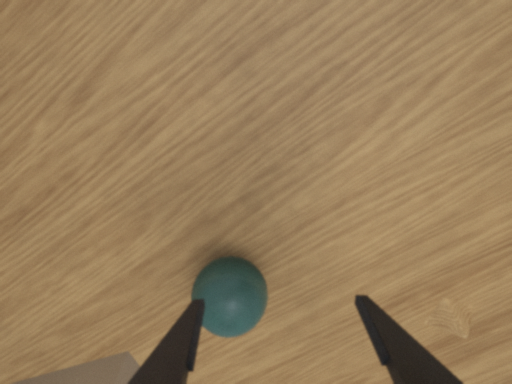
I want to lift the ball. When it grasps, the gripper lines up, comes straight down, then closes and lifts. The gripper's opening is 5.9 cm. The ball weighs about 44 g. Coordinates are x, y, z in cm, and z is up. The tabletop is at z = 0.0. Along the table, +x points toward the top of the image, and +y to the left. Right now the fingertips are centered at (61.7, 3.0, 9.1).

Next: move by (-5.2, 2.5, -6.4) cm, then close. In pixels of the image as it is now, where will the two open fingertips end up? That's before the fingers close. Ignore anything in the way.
(185, 290) and (274, 288)

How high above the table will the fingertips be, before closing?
2.8 cm

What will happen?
It's held firmly, and lifts cleanly.

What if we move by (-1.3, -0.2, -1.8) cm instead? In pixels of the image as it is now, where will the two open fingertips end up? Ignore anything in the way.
(216, 294) and (341, 291)

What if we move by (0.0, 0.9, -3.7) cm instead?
(197, 247) and (312, 245)
